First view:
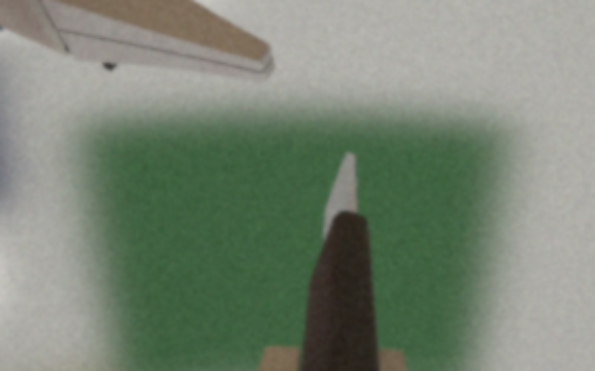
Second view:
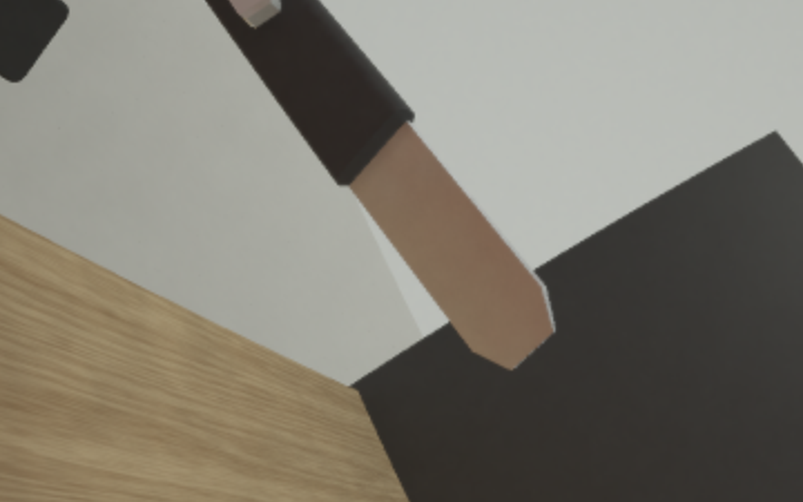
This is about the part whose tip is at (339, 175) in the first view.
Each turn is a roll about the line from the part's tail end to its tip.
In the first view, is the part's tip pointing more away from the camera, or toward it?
away
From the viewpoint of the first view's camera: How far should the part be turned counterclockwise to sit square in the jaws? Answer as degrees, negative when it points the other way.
+18
